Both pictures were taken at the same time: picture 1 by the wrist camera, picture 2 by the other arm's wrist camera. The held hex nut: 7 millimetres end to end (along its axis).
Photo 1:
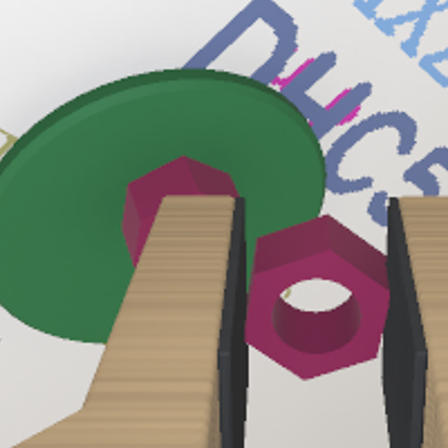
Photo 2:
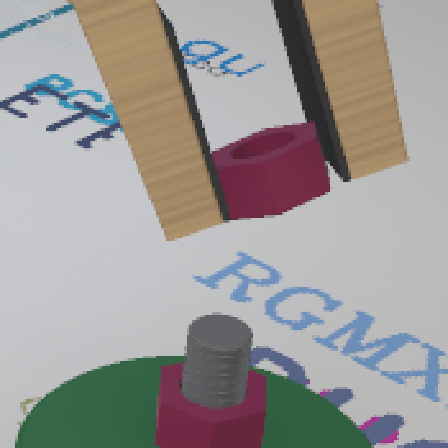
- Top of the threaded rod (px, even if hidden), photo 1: [209, 290]
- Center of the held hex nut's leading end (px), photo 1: [315, 276]
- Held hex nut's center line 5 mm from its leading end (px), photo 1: [316, 305]
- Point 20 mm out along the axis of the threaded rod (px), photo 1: [267, 440]
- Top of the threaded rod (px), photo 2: [221, 330]
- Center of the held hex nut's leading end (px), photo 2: [278, 197]
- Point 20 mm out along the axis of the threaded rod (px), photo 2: [241, 182]
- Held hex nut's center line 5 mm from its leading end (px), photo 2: [267, 159]
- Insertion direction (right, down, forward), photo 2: [-0.05, 0.79, 0.61]
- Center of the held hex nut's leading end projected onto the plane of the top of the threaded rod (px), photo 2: [266, 277]
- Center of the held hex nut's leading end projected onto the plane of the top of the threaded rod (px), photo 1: [277, 200]
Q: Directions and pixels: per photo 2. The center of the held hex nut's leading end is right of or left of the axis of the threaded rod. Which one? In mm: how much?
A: Right, 4.6 mm
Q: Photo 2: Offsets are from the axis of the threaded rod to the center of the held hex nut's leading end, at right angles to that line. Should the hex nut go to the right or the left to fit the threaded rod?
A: It should go to the left.
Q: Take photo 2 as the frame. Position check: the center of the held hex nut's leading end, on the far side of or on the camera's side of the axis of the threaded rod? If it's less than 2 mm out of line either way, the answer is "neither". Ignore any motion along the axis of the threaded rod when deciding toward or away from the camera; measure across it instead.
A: Far side
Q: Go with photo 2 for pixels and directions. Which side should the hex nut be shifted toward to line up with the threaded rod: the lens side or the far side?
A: the lens side
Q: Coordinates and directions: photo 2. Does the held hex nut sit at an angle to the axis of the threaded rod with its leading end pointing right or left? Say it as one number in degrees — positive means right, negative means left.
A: 24
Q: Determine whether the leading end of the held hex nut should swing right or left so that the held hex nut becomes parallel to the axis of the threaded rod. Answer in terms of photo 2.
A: Left
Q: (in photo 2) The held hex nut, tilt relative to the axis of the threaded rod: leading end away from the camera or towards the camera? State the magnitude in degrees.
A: Towards, 11 degrees
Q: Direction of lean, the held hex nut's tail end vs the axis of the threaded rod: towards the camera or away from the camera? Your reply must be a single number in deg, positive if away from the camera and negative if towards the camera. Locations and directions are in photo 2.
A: 11
